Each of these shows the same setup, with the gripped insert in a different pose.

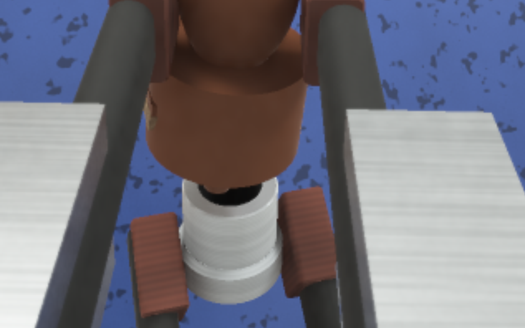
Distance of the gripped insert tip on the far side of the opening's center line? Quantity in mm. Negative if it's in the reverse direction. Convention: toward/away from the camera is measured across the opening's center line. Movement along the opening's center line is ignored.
-3
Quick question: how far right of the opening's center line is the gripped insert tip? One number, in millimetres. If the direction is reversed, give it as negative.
-3
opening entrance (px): (230, 183)

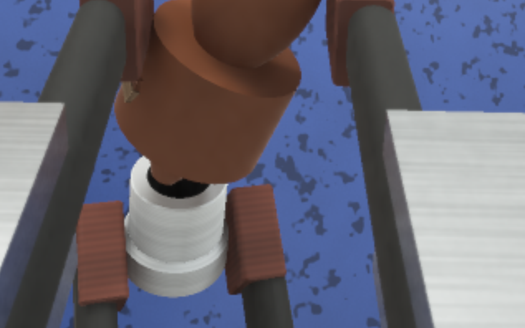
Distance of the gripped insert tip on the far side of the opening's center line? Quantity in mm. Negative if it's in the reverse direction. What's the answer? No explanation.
-4
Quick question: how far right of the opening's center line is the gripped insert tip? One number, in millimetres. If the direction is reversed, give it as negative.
-3
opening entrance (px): (179, 175)

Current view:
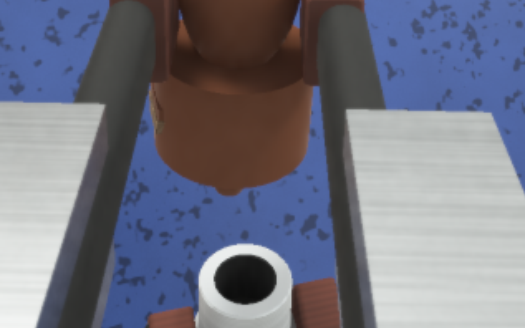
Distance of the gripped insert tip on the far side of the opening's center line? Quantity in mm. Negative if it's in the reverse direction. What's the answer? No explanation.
0
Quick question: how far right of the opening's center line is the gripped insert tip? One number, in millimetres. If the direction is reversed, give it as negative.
-4
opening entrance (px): (245, 278)

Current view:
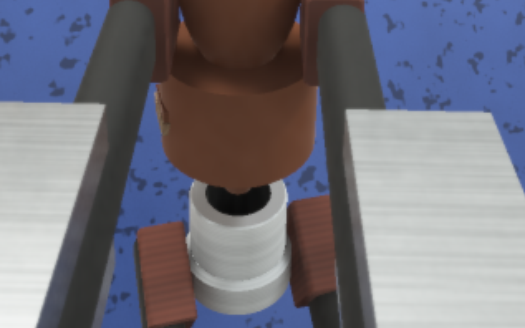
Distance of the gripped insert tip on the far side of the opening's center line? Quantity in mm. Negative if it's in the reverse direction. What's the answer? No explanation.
0
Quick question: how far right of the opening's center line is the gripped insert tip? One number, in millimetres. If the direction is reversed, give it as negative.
0
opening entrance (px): (238, 192)

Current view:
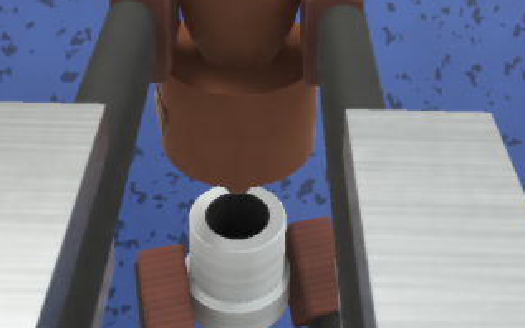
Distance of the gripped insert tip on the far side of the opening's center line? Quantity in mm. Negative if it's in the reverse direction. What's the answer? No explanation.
0
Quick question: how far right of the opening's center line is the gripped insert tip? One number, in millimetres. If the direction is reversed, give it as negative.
0
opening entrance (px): (237, 215)
